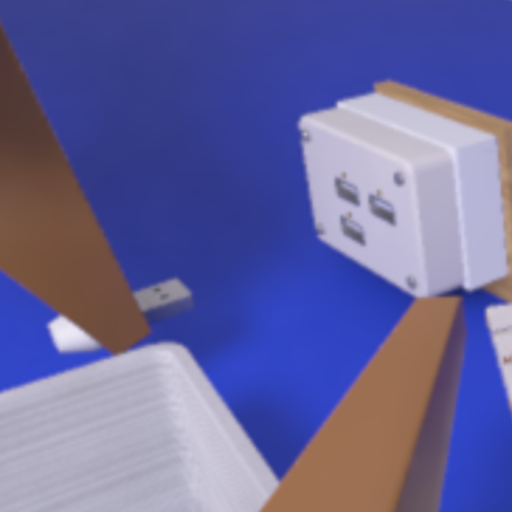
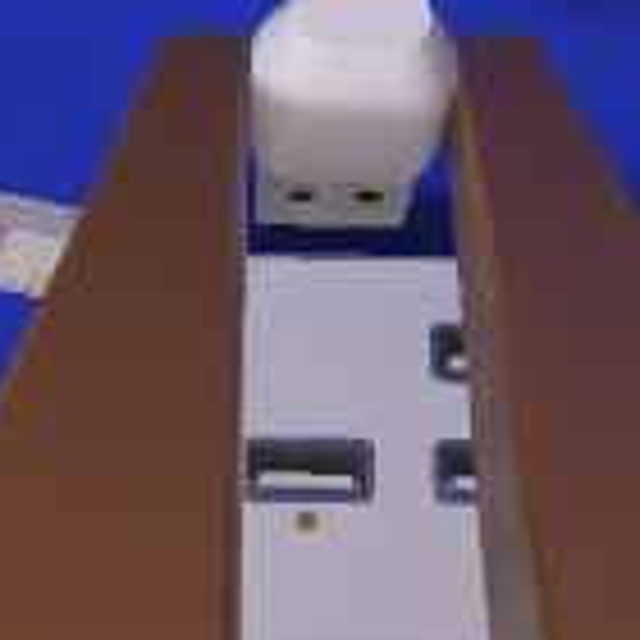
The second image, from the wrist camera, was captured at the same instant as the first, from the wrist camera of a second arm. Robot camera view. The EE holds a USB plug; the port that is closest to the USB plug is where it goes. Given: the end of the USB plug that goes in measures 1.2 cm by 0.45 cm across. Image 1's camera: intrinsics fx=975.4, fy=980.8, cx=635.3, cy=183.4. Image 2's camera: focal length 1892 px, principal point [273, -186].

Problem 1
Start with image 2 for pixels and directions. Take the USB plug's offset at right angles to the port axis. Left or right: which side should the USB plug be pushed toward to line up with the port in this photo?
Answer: left
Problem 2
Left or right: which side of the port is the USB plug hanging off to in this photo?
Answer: right
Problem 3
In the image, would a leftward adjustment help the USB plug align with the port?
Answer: Yes
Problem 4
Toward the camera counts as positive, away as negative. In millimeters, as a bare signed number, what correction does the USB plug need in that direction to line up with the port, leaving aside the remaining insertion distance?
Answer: 5.6
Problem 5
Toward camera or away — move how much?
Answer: 5.6 mm toward the camera.
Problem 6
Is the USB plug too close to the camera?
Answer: No.
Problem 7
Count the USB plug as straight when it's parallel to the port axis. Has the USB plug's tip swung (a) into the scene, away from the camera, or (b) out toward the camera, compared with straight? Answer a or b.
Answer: b
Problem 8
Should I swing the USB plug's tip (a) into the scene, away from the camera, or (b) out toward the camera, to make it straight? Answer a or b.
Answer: a
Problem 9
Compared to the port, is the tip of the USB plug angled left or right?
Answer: Left.
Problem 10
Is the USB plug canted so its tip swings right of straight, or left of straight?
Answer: Left
